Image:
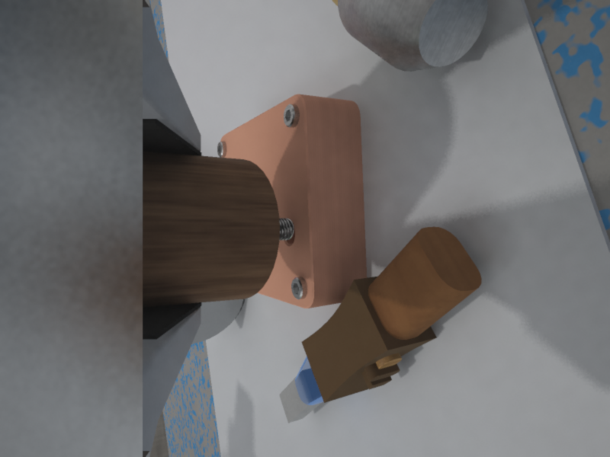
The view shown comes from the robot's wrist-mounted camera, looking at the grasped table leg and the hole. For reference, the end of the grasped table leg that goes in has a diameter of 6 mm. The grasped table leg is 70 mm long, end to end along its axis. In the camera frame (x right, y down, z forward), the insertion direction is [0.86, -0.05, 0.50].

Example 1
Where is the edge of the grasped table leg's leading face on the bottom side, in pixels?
(288, 239)
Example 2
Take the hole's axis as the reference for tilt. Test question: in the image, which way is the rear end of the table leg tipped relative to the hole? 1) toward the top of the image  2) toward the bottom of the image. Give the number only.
1
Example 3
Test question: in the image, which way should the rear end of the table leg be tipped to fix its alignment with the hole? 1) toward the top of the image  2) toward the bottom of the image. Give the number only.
2
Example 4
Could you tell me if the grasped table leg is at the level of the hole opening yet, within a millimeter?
Yes
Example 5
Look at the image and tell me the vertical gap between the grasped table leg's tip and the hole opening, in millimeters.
1 mm
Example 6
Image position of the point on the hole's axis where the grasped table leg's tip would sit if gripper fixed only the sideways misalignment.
(286, 232)
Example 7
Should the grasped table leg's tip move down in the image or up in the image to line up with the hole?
Down
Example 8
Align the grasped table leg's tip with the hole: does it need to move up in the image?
No
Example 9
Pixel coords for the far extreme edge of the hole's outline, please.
(283, 232)
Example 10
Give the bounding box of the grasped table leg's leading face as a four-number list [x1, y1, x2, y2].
[281, 218, 294, 239]
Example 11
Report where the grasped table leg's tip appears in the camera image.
(287, 229)
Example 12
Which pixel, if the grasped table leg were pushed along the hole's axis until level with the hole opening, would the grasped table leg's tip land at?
(290, 229)
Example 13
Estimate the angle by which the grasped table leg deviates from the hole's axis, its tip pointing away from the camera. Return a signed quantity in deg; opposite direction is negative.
11
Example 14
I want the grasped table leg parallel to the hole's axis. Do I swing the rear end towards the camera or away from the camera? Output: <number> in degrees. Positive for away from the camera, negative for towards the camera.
11
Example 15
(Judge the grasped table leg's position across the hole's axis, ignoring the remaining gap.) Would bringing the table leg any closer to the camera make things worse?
Yes
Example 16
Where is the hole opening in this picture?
(288, 232)
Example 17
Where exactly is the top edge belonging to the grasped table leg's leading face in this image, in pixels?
(287, 218)
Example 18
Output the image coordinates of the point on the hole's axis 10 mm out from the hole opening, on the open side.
(254, 234)
